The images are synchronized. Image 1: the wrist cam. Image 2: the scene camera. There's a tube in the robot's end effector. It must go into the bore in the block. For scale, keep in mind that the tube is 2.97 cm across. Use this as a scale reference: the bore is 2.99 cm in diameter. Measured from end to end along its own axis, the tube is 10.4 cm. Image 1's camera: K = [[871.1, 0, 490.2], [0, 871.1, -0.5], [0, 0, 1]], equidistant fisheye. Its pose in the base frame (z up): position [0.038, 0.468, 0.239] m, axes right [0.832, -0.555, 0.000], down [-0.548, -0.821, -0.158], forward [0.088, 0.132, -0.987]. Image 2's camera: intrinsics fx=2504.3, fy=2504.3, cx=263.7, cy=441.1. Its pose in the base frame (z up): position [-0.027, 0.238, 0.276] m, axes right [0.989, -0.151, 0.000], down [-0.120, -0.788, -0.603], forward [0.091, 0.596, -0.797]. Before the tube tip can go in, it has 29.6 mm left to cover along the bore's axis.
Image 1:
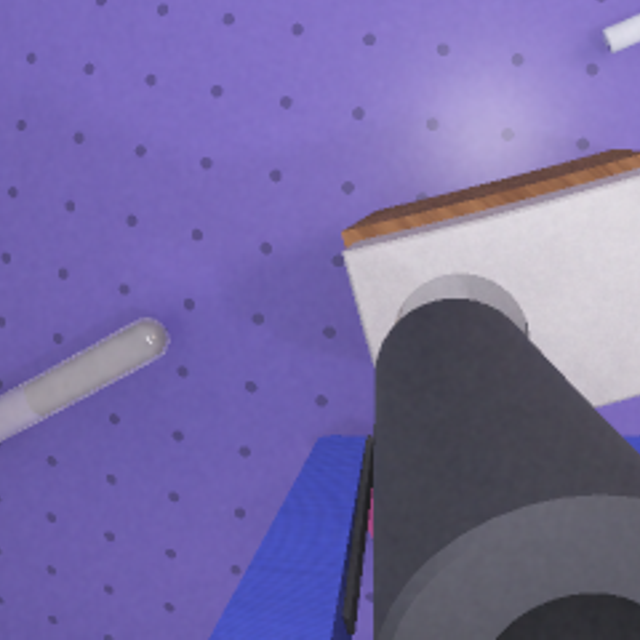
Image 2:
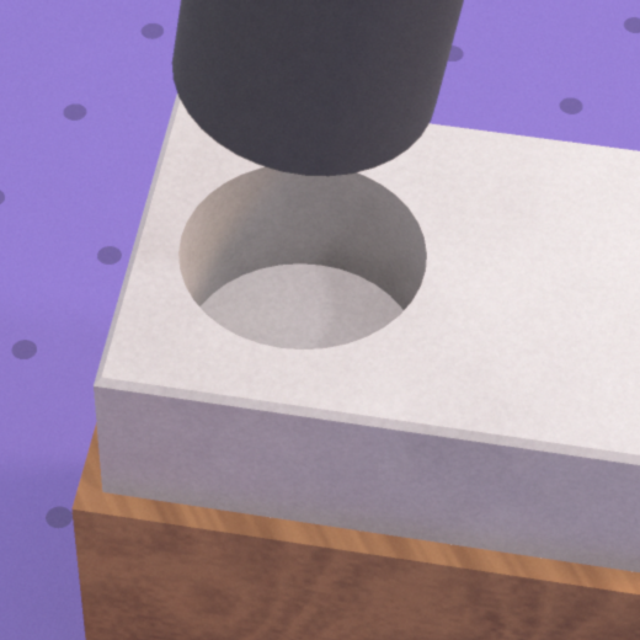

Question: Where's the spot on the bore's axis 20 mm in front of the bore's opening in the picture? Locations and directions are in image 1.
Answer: [457, 362]

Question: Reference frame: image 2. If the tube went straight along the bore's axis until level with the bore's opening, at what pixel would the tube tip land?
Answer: [301, 253]

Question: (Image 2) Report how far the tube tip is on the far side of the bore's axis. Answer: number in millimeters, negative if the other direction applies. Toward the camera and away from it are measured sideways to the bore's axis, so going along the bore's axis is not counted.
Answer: 0.0

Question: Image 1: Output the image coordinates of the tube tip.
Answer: [455, 375]

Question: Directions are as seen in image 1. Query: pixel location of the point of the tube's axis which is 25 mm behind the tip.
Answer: [468, 410]

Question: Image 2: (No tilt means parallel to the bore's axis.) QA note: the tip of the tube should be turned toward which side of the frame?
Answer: Right

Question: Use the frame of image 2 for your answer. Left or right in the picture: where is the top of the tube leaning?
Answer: Right

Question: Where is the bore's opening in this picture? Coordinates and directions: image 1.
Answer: [460, 339]

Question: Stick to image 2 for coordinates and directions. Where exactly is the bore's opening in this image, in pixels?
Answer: [302, 253]

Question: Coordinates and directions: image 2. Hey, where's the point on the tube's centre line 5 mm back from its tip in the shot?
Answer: [311, 43]

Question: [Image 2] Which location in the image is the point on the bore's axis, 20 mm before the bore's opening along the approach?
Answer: [304, 136]

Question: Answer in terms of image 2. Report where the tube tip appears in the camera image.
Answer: [305, 76]

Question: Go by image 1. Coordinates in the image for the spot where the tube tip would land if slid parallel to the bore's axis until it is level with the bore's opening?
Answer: [460, 339]

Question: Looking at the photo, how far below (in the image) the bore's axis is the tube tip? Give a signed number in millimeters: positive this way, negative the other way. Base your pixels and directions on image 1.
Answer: 0.1
